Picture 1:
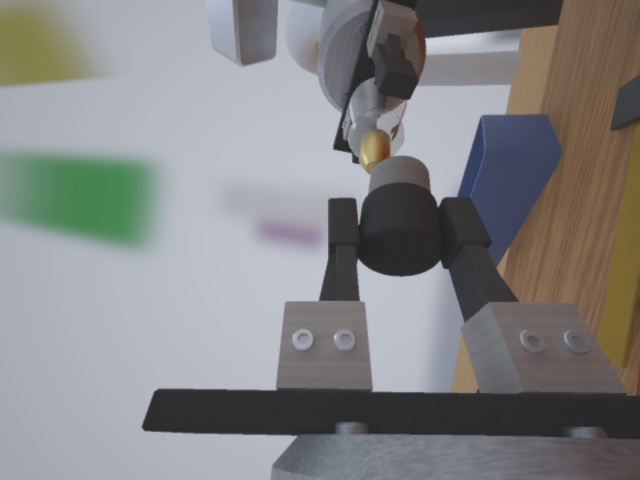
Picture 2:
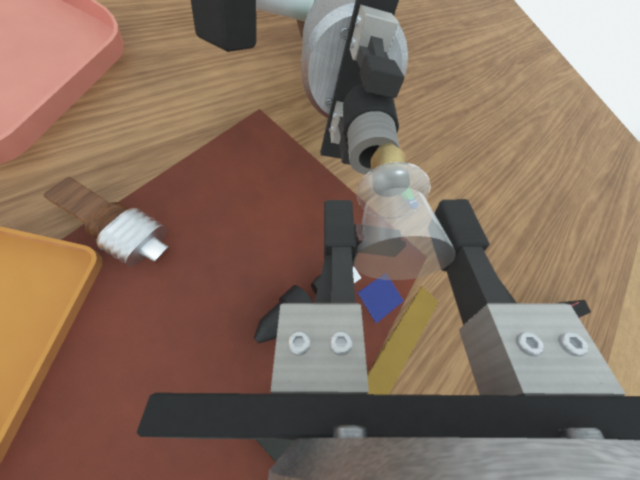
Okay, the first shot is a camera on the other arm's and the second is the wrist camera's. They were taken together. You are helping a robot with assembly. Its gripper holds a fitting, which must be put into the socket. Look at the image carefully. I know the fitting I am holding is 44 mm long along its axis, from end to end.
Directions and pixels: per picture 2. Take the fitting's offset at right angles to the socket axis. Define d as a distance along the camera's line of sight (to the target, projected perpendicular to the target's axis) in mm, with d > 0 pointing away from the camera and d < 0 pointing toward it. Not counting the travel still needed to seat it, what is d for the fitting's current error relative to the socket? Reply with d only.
-8

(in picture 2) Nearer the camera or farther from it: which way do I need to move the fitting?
Farther from it.

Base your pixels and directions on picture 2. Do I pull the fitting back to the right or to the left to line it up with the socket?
left

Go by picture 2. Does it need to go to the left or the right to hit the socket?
left

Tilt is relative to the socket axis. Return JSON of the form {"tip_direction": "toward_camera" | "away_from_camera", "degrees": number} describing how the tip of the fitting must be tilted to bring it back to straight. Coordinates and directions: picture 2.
{"tip_direction": "toward_camera", "degrees": 3}
